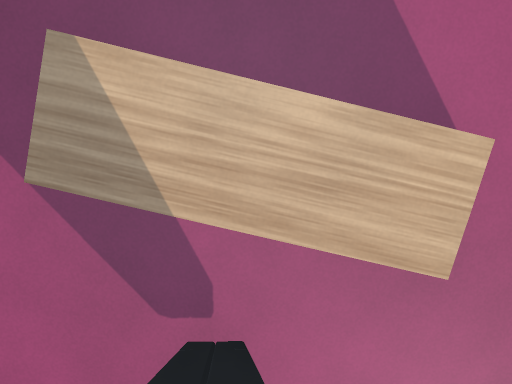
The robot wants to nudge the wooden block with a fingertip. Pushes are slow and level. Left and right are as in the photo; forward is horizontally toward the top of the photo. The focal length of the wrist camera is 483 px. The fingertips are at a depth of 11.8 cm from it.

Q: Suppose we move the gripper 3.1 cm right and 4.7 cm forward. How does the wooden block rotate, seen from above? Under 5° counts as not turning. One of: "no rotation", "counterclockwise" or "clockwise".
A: counterclockwise

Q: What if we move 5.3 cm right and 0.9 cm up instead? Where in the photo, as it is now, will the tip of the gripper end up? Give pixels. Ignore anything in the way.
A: [445, 374]

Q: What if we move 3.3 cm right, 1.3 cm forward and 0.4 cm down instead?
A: [349, 296]
